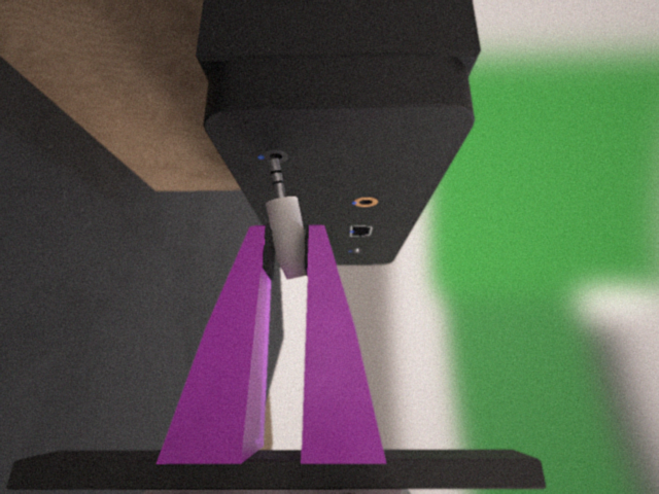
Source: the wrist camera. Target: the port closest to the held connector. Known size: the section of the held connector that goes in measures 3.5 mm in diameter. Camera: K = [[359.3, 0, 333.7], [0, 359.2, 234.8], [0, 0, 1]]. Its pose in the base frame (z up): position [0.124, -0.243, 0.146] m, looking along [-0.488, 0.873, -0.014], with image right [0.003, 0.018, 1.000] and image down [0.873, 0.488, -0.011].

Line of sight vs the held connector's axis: 73°
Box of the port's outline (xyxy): [269, 153, 282, 159]
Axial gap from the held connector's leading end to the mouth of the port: 0.05 cm

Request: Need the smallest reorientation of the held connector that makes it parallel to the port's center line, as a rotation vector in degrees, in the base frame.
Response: [-2, 11, -14]

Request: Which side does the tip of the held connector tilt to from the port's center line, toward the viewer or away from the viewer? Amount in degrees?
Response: 12° toward

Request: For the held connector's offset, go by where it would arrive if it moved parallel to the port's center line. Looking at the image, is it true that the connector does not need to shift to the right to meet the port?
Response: No

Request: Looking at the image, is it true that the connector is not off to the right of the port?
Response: Yes

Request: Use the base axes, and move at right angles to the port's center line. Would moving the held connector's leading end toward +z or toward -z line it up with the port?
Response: +z

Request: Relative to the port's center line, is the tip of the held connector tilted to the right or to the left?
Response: Left
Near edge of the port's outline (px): (276, 153)
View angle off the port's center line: 60°
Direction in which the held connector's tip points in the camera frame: [-0.21, -0.98, 0.07]
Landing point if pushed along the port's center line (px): (273, 157)
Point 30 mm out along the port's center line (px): (271, 245)
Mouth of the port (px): (276, 156)
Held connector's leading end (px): (273, 158)

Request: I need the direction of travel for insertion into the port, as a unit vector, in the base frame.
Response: [-0.98, -0.19, 0.00]
